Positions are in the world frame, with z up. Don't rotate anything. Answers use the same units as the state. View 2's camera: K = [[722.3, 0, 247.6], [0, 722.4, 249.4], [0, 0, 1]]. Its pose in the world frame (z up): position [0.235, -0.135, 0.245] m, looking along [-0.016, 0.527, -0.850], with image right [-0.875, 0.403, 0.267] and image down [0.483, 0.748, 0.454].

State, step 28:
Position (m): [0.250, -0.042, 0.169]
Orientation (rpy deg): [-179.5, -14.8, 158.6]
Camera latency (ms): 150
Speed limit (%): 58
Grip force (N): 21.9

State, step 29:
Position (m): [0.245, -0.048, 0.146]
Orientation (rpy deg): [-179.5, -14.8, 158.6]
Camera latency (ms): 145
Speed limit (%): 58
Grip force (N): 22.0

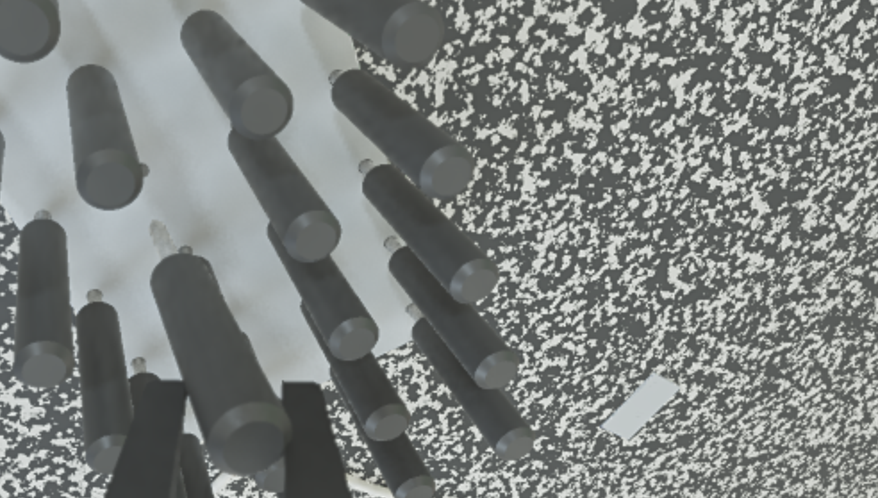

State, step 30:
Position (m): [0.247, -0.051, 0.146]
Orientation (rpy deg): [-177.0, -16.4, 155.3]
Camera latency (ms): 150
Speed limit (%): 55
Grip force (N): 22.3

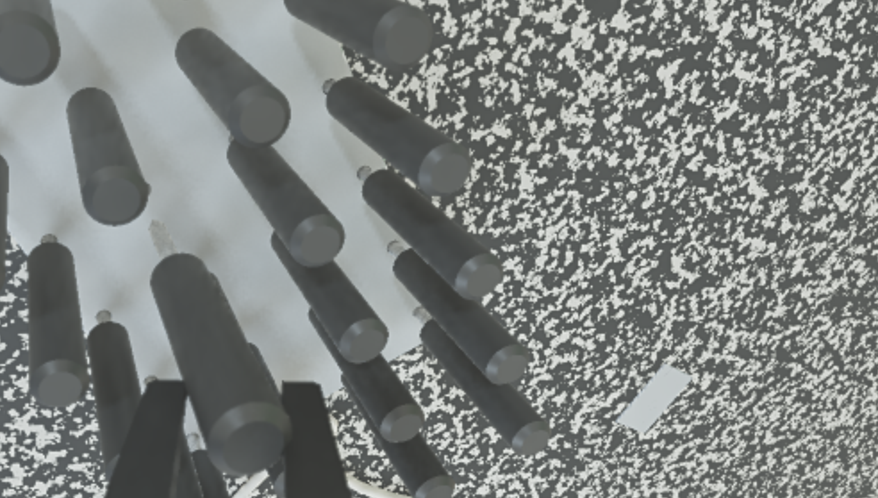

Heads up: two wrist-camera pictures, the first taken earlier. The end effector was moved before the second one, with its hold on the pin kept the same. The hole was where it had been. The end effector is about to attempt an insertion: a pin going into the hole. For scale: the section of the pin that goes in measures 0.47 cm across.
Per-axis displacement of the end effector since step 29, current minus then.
[0.002, -0.003, 0.000]
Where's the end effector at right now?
[0.247, -0.051, 0.146]
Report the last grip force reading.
22.3 N
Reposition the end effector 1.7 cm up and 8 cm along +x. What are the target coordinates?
[0.327, -0.051, 0.163]
